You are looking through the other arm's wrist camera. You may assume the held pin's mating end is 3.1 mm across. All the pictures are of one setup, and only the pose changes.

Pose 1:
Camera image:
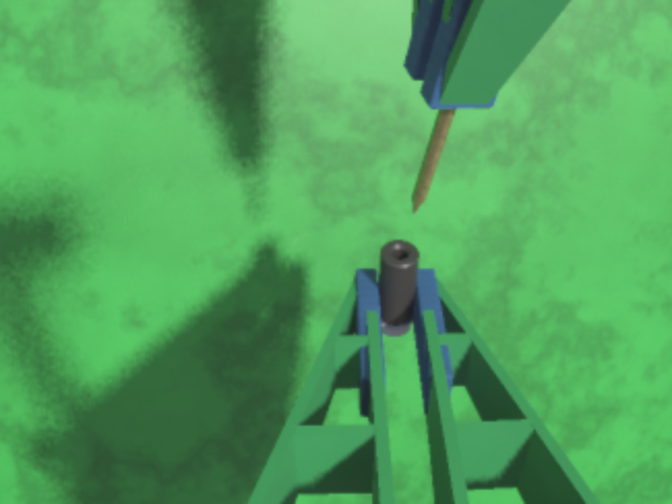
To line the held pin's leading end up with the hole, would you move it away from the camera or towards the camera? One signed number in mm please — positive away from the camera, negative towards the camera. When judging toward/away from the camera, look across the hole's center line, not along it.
3

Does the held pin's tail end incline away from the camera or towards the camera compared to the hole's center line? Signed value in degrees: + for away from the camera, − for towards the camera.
-1.0

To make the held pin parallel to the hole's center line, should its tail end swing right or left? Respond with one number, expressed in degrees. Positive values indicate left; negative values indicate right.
9.7

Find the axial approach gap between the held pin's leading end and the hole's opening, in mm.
15

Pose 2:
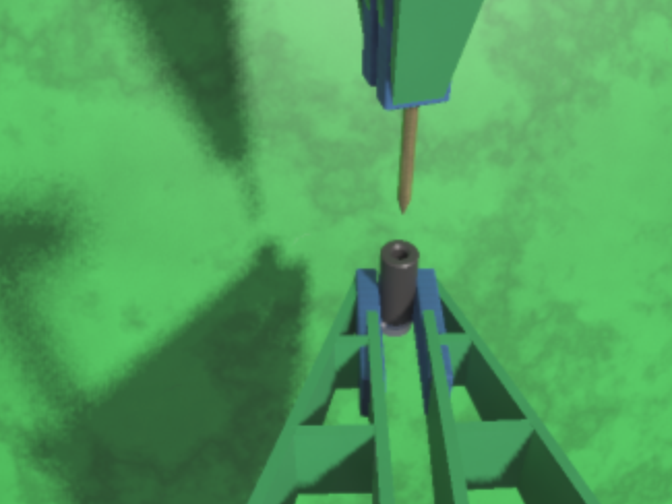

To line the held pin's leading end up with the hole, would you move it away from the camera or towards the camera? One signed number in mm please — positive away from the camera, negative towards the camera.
0

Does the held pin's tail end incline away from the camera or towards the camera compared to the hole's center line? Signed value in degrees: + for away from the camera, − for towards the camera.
0.0

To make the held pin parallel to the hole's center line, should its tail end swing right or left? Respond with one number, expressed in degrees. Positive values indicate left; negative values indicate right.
0.0

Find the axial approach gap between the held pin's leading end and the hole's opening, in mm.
11

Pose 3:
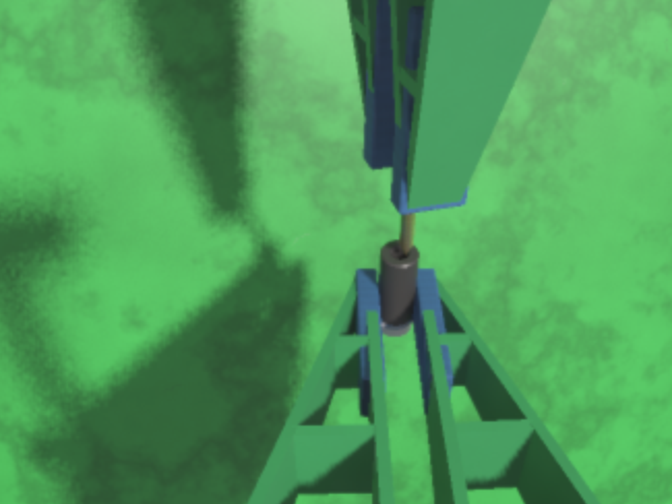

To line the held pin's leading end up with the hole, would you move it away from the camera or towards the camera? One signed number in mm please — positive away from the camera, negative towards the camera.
1

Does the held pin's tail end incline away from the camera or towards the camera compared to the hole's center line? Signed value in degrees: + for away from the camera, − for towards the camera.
-14.9

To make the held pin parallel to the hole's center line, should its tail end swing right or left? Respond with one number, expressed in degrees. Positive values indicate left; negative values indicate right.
-0.3

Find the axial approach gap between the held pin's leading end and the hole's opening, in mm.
0
